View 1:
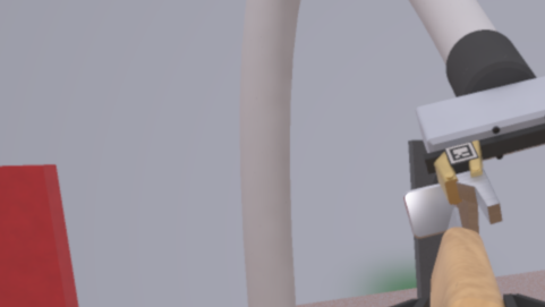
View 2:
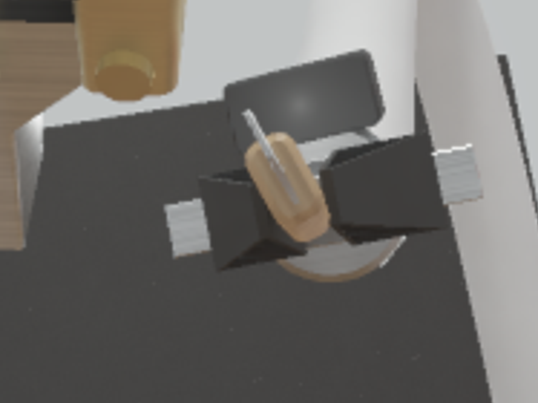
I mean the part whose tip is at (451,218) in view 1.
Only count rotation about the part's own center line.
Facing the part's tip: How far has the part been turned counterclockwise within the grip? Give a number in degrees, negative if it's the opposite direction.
18
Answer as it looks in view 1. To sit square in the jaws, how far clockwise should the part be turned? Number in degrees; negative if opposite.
-18
